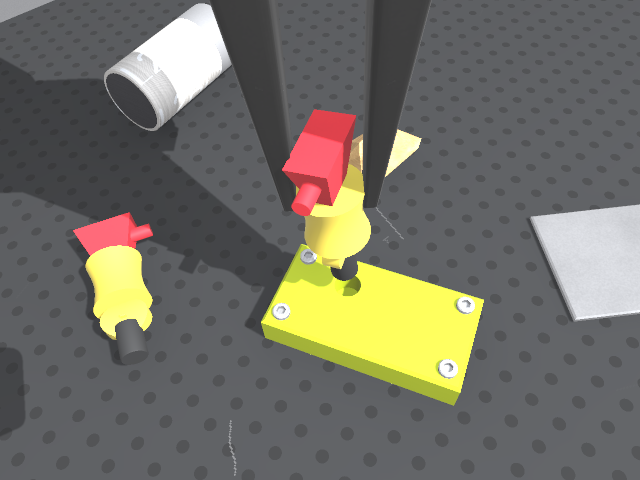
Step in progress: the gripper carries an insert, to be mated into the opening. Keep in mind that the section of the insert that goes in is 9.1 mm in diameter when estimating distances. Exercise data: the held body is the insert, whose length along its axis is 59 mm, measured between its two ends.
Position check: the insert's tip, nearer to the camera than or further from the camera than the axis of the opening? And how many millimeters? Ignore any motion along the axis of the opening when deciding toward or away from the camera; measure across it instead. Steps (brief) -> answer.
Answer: Tip at [344, 269], opening at [347, 284]
Gap along the axis ≈ 12.2 mm
Pushed straight in, it lands at [344, 288]
Its miss has a component of 3.7 px nearer to the camera
Scale that way ≈ 2.44 px/mm
Offset = 3.7 / 2.44 = 1.5 mm
=> 1.5 mm nearer
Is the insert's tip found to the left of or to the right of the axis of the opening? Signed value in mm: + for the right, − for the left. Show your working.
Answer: Tip at [344, 269], opening at [347, 284]
Gap along the axis ≈ 12.2 mm
Pushed straight in, it lands at [344, 288]
Its miss has a component of 2.7 px to the left
Scale that way ≈ 2.83 px/mm
Offset = 2.7 / 2.83 = 1.0 mm
=> -1.0
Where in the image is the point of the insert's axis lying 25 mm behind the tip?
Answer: [336, 224]
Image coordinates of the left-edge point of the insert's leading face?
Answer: [331, 270]
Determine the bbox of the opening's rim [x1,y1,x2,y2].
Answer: [334, 273, 360, 296]
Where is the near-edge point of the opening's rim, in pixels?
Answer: [347, 296]
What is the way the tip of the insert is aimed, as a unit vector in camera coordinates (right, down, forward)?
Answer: [0.14, 0.58, 0.80]
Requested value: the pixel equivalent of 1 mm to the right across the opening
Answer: 2.8
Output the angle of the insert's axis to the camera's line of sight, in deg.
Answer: 33
